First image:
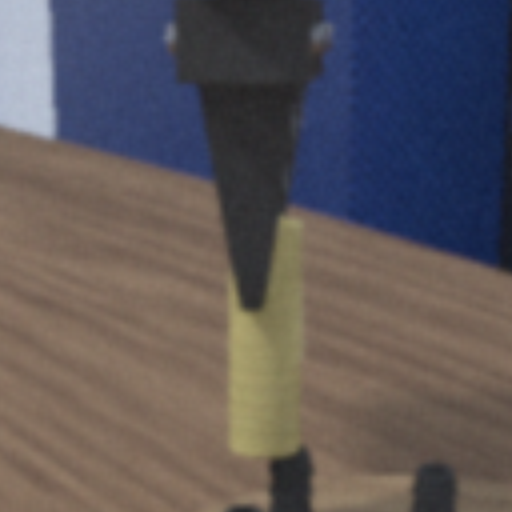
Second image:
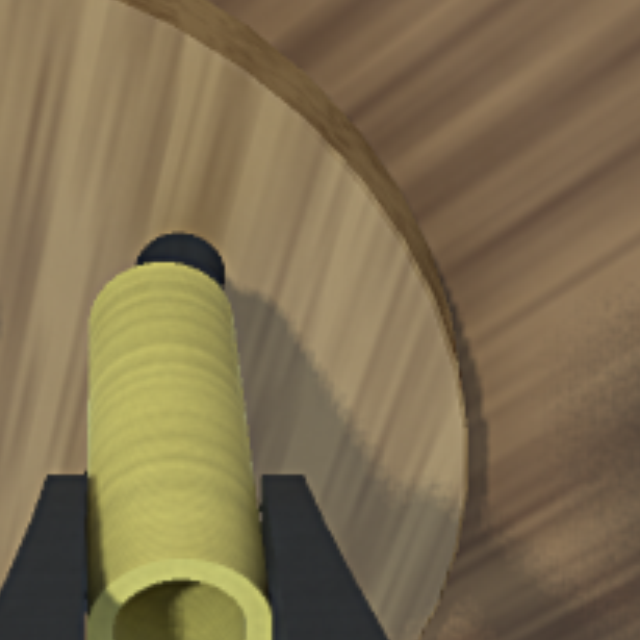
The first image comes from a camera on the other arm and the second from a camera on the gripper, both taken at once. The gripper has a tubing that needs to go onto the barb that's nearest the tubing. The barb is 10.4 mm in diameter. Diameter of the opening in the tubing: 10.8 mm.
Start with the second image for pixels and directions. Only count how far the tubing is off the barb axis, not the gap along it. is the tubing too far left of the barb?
yes
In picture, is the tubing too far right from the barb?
No
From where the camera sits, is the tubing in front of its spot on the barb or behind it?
in front
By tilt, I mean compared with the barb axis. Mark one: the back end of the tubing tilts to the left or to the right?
right
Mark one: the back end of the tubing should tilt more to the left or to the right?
left
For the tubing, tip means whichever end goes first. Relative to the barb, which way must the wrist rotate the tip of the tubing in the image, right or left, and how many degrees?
Right, 6 degrees
